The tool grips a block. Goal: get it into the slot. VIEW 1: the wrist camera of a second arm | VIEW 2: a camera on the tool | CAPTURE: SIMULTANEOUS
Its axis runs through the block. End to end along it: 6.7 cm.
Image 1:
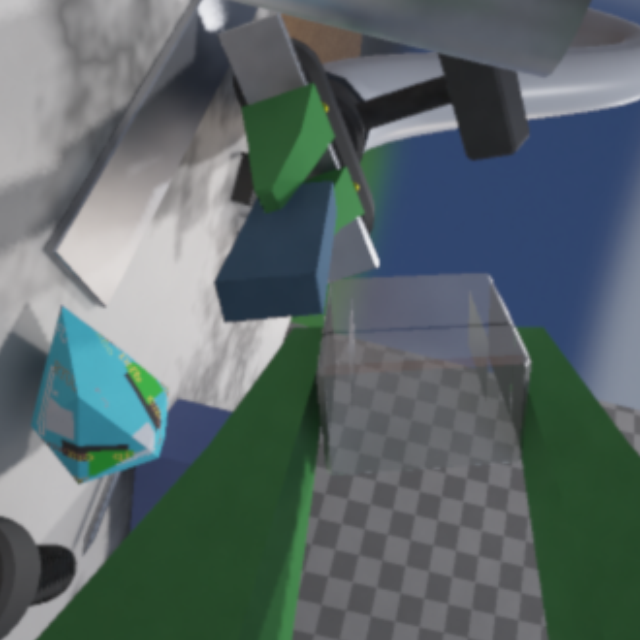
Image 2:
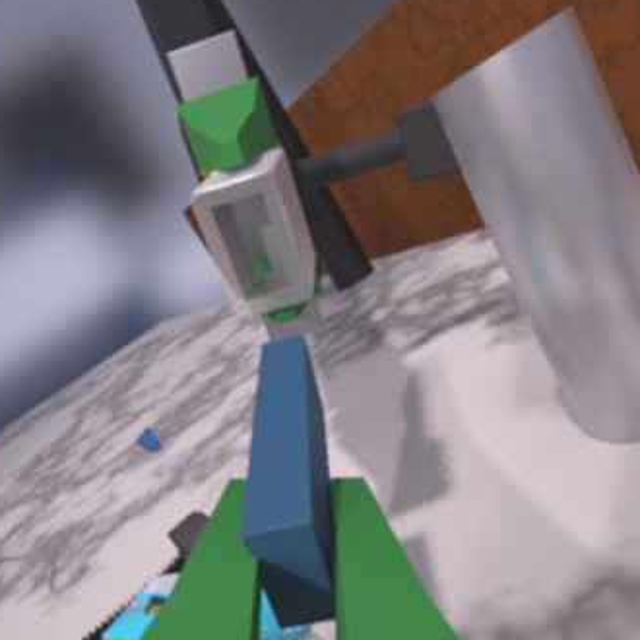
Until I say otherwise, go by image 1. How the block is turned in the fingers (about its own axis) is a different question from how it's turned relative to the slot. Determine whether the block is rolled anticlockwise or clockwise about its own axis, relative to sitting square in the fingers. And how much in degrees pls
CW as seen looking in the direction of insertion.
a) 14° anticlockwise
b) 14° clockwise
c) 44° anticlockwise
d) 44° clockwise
a
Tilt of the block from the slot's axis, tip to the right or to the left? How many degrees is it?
Right, 1°
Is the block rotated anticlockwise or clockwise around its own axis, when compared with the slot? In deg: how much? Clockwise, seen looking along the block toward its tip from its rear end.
Clockwise, 3°
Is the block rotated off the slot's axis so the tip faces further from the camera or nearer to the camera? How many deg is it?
Further, 4°
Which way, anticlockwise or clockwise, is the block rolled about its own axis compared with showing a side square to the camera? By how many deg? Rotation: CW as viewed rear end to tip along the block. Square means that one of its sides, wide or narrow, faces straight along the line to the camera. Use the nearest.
Clockwise, 25°
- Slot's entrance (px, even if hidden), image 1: [411, 321]
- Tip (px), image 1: [269, 299]
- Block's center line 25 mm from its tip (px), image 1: [283, 252]
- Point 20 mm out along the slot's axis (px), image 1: [405, 282]
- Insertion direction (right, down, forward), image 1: [0.09, 0.39, -0.92]
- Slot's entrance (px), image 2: [253, 250]
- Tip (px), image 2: [294, 377]
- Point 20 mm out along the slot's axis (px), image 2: [242, 278]
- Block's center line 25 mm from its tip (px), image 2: [294, 431]
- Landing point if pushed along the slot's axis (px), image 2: [296, 357]
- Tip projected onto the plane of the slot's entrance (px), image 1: [260, 322]
